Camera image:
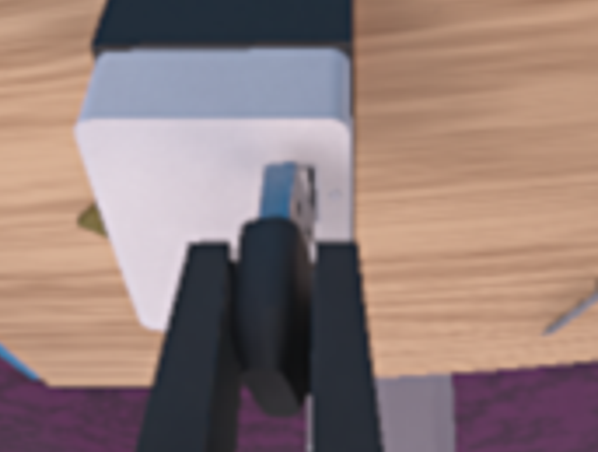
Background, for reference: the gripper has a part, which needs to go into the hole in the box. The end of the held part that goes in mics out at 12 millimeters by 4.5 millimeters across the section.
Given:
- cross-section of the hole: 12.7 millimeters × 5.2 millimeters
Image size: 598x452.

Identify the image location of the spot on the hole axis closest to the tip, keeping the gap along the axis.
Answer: (296, 223)

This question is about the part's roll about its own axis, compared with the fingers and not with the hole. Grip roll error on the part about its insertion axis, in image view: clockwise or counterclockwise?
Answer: counterclockwise

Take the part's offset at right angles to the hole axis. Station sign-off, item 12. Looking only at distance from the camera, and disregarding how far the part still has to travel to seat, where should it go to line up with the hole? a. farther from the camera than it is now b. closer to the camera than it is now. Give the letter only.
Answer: a

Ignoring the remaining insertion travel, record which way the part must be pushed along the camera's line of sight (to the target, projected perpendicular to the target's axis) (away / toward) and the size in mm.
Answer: Away, 7.2 mm

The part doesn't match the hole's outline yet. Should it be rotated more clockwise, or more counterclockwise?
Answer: It should be rotated more clockwise.

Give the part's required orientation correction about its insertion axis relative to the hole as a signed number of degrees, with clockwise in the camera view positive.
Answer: 11°

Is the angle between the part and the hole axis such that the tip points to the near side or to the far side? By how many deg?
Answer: far side, 2°

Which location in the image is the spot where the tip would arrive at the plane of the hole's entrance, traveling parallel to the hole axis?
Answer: (292, 161)

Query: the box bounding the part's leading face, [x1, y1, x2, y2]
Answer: [263, 159, 316, 220]

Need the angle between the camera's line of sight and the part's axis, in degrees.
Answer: 48°

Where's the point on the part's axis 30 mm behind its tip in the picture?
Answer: (272, 380)

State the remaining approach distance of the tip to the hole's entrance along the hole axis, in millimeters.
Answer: 5.5 mm

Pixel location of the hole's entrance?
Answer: (298, 194)

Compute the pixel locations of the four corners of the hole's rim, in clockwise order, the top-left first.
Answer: (277, 166), (314, 166), (317, 221), (283, 221)

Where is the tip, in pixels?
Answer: (290, 191)

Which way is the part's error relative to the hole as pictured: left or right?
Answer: Left

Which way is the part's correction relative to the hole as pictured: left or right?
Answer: Right

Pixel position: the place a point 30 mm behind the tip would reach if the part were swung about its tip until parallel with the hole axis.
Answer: (279, 385)

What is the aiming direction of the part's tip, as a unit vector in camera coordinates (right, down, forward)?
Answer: [0.02, -0.69, 0.72]

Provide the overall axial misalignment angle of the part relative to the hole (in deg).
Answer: 3°
